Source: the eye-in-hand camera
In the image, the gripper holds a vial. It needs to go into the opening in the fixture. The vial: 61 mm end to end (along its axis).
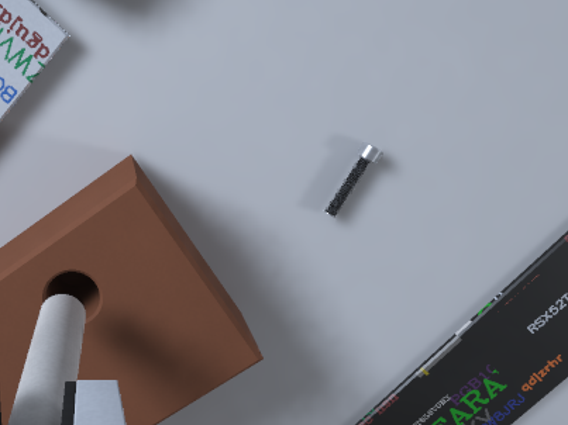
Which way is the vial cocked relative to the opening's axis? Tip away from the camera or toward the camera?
Toward
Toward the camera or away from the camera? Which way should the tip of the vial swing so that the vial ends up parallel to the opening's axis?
Away
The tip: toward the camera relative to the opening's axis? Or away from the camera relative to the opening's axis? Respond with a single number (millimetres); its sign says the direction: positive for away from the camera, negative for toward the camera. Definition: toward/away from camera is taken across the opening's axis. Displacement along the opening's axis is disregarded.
0
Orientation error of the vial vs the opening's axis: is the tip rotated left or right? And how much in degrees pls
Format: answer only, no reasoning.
Right, 2 degrees
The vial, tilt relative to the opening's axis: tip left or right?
Right
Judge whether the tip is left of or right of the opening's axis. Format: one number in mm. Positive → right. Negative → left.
-2
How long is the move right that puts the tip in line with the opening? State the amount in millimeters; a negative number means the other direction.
2
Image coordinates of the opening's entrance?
x=72, y=298
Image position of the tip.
x=63, y=313
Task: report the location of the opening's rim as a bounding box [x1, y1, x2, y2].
[45, 272, 99, 323]
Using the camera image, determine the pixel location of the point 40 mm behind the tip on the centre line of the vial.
x=43, y=408
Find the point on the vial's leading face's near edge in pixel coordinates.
x=65, y=294
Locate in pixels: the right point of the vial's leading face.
x=83, y=315
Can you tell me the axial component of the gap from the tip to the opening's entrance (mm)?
11 mm
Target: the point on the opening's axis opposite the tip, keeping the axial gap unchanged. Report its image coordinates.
x=70, y=315
